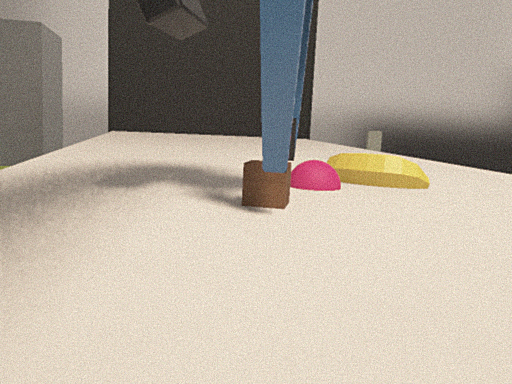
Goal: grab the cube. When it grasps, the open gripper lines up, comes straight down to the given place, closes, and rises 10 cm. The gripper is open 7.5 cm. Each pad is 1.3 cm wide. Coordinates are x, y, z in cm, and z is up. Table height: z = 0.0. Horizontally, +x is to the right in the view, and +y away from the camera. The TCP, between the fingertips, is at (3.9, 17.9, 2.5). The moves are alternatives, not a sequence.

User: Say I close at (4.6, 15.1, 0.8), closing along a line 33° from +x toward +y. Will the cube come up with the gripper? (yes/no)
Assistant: no

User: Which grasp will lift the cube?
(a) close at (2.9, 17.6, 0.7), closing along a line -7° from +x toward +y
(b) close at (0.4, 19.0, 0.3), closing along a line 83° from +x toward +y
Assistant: (a)

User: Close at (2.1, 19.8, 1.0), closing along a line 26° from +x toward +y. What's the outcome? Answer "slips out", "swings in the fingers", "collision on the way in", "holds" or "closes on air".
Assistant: slips out
